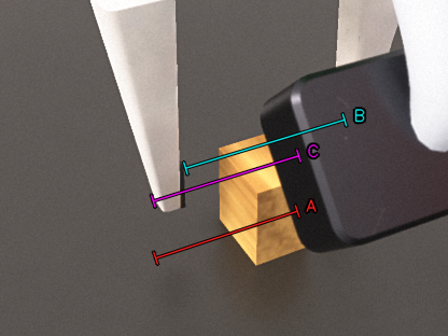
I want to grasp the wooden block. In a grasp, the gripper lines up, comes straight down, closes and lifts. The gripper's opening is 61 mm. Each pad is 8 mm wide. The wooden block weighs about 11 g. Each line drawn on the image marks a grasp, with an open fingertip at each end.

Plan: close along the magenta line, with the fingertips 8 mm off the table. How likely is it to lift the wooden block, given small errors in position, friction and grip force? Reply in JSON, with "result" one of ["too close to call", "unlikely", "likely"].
{"result": "unlikely"}
